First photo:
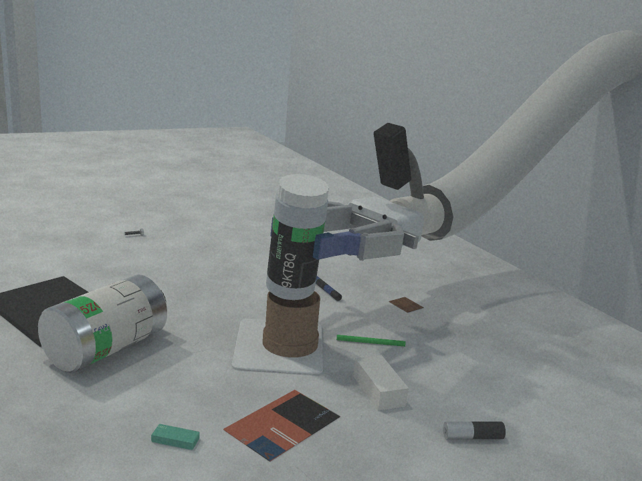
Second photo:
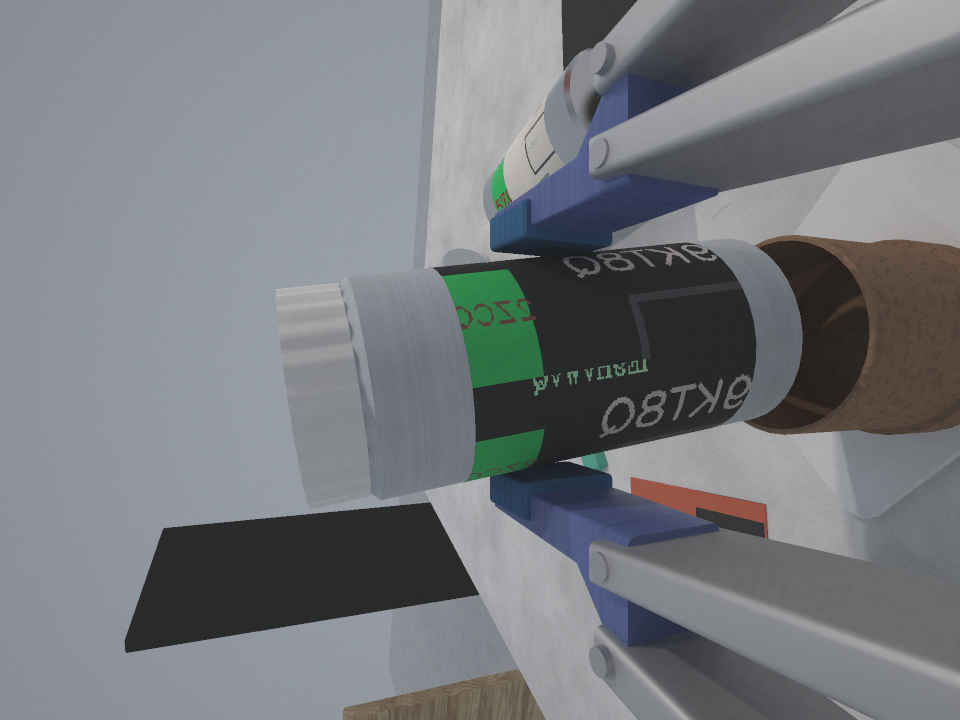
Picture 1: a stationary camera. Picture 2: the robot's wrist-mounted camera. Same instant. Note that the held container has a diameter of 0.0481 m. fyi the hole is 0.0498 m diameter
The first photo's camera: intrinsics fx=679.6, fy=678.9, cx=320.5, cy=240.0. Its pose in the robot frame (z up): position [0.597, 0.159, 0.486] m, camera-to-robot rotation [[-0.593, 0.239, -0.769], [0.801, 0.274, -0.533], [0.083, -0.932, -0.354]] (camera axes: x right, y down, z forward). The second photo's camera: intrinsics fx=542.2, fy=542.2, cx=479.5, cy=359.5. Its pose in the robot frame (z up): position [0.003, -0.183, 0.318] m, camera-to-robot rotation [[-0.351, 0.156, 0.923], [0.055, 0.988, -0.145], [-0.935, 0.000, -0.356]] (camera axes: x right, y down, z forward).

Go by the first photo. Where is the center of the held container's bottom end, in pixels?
(290, 287)
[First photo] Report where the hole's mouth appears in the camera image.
(293, 296)
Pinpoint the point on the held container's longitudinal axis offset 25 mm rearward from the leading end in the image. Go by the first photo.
(293, 265)
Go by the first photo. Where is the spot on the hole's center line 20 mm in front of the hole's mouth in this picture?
(295, 277)
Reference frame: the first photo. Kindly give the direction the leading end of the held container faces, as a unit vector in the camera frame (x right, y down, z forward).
[-0.13, 0.86, 0.49]
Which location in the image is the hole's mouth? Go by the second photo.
(773, 335)
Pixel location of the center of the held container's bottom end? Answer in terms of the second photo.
(730, 329)
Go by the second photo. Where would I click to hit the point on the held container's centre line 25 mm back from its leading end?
(650, 342)
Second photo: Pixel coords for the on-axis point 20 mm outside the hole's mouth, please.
(715, 334)
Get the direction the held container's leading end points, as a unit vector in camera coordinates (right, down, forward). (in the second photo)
[0.95, -0.15, 0.28]
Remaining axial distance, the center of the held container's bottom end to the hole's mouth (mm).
10 mm
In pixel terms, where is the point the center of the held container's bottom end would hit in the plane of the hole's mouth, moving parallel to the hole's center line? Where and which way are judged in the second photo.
(760, 330)
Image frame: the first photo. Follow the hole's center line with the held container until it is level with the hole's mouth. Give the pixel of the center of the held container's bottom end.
(289, 296)
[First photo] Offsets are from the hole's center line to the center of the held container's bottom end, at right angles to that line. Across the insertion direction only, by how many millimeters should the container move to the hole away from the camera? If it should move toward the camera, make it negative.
+2 mm
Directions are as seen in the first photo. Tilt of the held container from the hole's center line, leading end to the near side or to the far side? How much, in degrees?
far side, 9°
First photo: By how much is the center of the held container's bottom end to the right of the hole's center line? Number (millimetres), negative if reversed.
-4
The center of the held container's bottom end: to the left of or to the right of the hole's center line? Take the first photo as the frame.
left
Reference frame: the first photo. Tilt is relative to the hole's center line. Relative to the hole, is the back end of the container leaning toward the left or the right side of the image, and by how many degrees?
Toward the right side, 3 degrees
